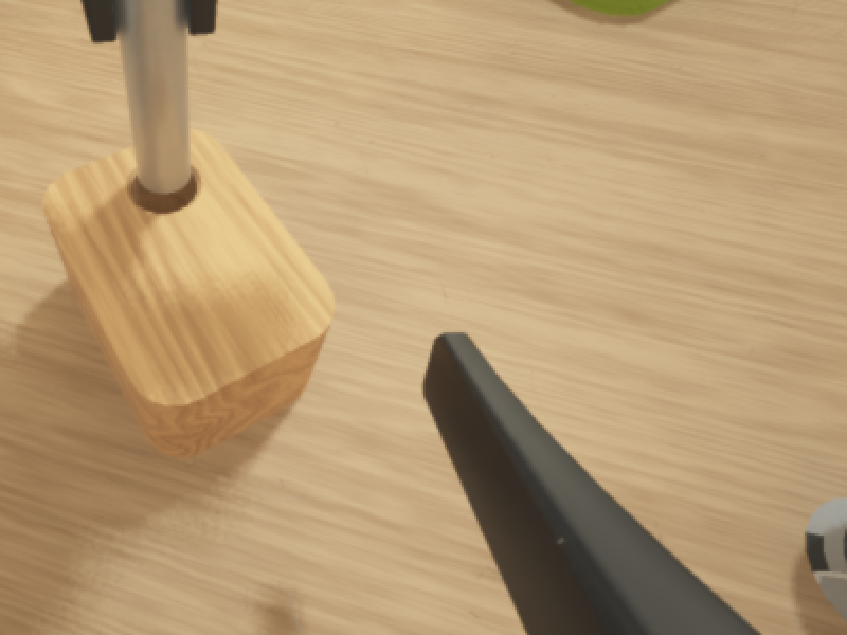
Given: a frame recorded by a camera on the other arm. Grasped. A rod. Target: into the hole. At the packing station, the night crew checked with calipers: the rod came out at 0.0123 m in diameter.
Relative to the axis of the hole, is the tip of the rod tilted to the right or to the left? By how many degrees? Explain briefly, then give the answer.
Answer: Tip at (164, 176)
30 mm back along its center line: (155, 70)
If it were straight, that would be at (155, 70)
The difference has a component of 0.5 px to the right
At about 5.3 px/mm, that's 0.5 / 5.3 = 0.1 mm
Its top leans asin(0.1 / 30) = 0° that way
Answer: 0 degrees

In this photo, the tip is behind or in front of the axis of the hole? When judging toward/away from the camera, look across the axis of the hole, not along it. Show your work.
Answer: Tip at (164, 176), hole at (164, 184)
Gap along the axis ≈ 1.2 mm
Pushed straight in, it lands at (164, 179)
Its miss has a component of 4.7 px away from the viewer
Scale that way ≈ 3.31 px/mm
Offset = 4.7 / 3.31 = 1.4 mm
Answer: behind

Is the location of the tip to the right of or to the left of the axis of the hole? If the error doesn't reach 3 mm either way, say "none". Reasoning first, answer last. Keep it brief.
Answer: Tip at (164, 176), hole at (164, 184)
Gap along the axis ≈ 1.2 mm
Pushed straight in, it lands at (164, 179)
Its miss has a component of 1.3 px to the right
Scale that way ≈ 4.31 px/mm
Offset = 1.3 / 4.31 = 0.3 mm
Answer: none

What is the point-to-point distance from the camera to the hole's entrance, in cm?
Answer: 14.1 cm

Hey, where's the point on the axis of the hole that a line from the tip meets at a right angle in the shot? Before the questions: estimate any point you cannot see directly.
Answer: (163, 181)

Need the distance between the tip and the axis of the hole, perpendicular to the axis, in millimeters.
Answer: 1.5 mm
